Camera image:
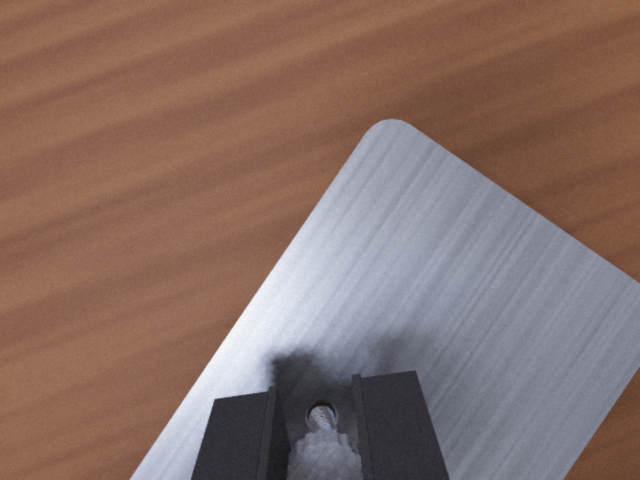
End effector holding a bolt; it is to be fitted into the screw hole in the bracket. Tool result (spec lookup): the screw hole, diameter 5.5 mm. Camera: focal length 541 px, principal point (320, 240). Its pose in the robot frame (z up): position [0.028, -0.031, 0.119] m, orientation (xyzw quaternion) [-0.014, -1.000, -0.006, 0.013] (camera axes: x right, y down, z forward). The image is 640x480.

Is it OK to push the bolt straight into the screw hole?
Yes. It's lined up and straight, so guide it straight in.
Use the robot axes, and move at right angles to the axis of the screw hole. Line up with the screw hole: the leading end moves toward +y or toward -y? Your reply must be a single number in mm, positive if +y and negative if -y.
0.1
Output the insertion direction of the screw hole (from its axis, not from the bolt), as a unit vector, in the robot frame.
[0.00, 0.00, -1.00]
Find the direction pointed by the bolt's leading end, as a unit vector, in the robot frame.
[0.00, 0.00, -1.00]
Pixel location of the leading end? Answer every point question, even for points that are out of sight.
(321, 418)
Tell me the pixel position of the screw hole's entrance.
(321, 416)
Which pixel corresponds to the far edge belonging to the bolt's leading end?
(322, 430)
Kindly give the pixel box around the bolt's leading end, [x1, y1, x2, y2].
[309, 405, 334, 430]
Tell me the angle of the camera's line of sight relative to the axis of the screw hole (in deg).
19
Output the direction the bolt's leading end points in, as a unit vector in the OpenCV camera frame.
[-0.03, -0.01, 1.00]
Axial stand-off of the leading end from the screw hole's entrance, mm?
1.0 mm
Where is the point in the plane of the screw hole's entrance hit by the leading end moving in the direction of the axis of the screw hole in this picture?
(321, 416)
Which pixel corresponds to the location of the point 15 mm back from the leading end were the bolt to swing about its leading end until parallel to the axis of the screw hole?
(324, 449)
